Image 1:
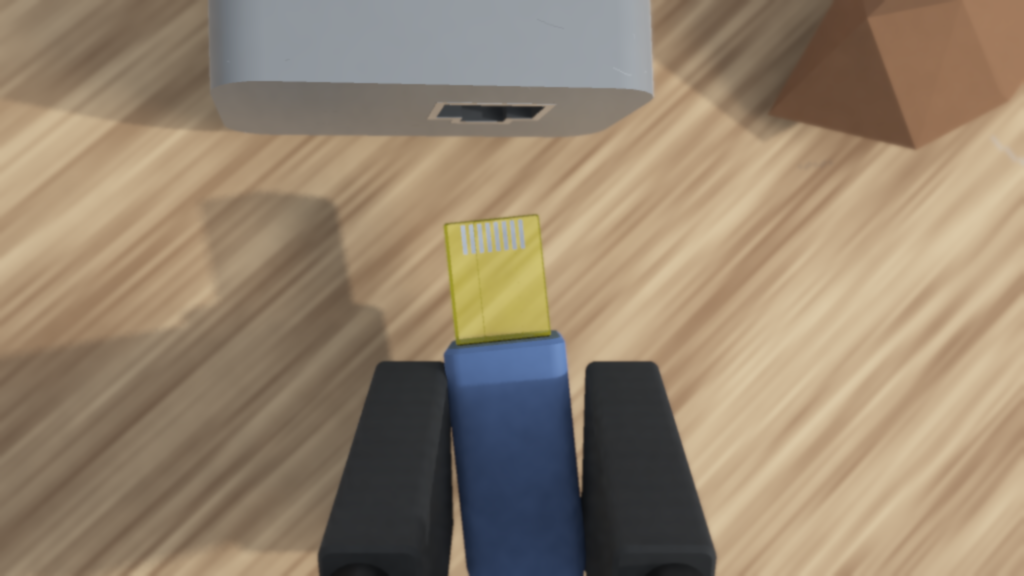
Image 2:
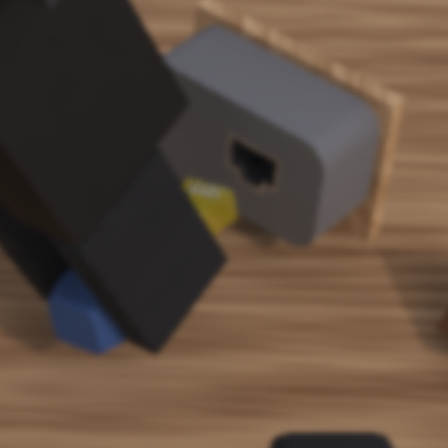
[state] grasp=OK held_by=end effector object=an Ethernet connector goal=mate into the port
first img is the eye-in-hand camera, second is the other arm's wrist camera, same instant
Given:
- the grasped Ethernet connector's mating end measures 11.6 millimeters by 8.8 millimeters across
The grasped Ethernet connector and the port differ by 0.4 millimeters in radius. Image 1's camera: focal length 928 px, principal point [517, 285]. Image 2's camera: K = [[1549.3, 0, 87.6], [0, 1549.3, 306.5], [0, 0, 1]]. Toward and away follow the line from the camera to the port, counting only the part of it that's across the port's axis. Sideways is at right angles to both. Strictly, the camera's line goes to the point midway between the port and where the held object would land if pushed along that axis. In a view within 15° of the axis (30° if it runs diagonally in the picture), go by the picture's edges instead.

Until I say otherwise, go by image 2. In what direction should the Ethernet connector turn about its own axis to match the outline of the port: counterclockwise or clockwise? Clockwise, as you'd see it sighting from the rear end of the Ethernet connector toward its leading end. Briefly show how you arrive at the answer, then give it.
Across its leading end, its midline runs from [192, 189] to [235, 202]
Matched to the port, that would run from [191, 185] to [236, 207]
So it's rolled about 13° counterclockwise
Answer: clockwise
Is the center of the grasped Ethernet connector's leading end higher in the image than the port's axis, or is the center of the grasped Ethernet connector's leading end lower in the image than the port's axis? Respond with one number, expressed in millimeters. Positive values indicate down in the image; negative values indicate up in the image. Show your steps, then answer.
Leading end at [213, 196], port at [252, 162]
Gap along the axis ≈ 13.1 mm
Pushed straight in, it lands at [252, 168]
Its miss has a component of 4.0 px down in the image
Scale that way ≈ 4.58 px/mm
Offset = 4.0 / 4.58 = 0.9 mm
Answer: 0.9
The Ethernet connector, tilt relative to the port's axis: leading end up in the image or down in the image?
up
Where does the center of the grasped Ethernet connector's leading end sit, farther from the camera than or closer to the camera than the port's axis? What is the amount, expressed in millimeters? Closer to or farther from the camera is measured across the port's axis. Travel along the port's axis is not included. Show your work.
Image 2: leading end at [213, 196], port at [252, 162]
Image 1: leading end at [491, 219], port at [490, 111]
Let g be the gap along the axis, d the offset away from image 2's camera, and s the offset downward in image 2
s ≈ 0.9 mm
In image 2 it looks 10.9 mm out along the axis: 0.77 g + 0.64 d = 10.9
In image 1 it looks -0.3 mm across the axis (right is positive): -0.72 d + 0.69 s = -0.3
Solving: g = 13.1 mm, d = 1.3 mm
Answer: 1.3 mm farther
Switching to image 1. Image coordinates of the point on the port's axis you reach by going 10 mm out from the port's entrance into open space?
[492, 192]
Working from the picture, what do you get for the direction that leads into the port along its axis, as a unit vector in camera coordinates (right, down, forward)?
[-0.03, -1.00, 0.03]
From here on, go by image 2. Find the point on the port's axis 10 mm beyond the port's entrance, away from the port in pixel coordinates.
[223, 184]
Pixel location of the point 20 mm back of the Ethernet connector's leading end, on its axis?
[157, 248]
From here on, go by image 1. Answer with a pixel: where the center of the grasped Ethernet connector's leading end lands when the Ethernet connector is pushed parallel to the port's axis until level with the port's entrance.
[488, 114]
